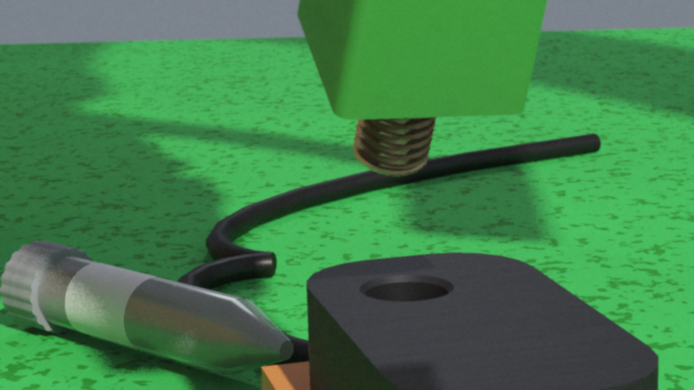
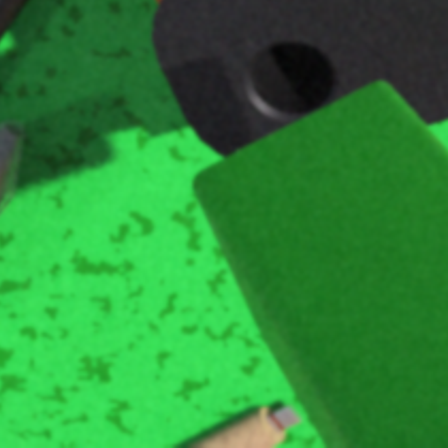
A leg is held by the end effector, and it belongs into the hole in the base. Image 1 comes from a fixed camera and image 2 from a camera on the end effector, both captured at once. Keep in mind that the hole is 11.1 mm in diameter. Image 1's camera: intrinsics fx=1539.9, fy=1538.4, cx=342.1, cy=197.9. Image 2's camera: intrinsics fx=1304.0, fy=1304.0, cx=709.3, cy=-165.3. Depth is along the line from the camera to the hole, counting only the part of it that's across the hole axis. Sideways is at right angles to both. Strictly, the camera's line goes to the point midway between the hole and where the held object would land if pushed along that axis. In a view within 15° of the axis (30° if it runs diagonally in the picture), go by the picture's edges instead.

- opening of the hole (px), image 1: (406, 287)
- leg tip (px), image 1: (390, 153)
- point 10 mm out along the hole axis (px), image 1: (405, 214)
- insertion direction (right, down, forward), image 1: [0.03, 0.97, 0.22]
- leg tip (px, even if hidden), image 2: (297, 169)
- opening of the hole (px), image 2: (291, 81)
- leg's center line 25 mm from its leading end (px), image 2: (353, 247)
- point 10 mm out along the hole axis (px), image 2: (275, 119)
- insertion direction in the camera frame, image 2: [-0.09, -0.32, 0.94]
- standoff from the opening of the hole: 19.1 mm
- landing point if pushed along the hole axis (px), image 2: (326, 91)
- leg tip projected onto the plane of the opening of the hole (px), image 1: (393, 297)

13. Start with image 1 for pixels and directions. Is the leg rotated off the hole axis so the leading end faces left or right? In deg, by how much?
10° left

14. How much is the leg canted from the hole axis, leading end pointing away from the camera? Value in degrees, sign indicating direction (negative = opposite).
26

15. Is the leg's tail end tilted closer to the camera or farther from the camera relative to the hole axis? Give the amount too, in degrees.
26° closer

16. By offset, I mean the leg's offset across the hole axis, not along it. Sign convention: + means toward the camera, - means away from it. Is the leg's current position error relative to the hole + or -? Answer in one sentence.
The error is +.

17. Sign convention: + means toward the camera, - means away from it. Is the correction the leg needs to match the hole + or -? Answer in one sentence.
The correction is -.

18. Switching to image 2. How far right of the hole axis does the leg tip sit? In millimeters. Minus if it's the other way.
4.8
